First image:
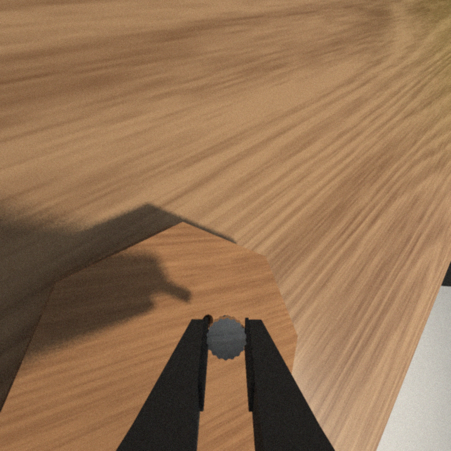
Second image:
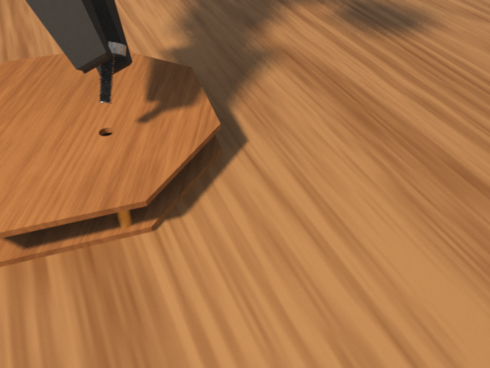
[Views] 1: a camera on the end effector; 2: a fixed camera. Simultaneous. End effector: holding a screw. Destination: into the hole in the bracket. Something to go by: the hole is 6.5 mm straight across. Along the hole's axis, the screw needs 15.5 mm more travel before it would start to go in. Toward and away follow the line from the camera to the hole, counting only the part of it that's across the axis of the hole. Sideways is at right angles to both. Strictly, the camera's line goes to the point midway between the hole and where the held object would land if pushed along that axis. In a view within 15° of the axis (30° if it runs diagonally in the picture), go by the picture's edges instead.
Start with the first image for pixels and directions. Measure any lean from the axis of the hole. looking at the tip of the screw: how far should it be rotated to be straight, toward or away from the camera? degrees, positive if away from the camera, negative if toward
-32°
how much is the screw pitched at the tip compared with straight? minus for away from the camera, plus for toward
-32°
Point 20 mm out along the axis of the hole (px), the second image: (96, 92)
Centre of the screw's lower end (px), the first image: (226, 321)
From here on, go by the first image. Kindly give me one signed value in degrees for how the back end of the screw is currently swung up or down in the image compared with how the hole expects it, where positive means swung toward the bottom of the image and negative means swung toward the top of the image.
+14°
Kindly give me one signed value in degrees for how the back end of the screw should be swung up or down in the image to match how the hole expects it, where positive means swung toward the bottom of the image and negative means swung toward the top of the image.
-14°
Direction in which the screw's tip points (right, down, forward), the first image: [0.01, 0.11, 0.99]
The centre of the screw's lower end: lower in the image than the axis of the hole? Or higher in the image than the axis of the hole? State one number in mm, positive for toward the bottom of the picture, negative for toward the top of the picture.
-3.0
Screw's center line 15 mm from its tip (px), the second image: (107, 66)
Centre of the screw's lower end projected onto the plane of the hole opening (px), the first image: (208, 314)
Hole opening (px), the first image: (207, 321)
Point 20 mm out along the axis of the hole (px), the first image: (231, 331)
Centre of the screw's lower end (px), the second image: (105, 103)
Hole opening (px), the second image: (106, 131)
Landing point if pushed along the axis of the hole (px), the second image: (112, 133)
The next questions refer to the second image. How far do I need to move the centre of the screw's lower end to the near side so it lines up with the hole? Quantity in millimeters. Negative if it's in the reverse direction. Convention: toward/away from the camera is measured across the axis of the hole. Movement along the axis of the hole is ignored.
-2.0
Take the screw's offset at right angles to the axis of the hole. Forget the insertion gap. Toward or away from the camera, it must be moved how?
Away from the camera
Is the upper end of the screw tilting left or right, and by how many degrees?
Right, 16 degrees
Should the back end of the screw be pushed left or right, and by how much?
Left, 16°
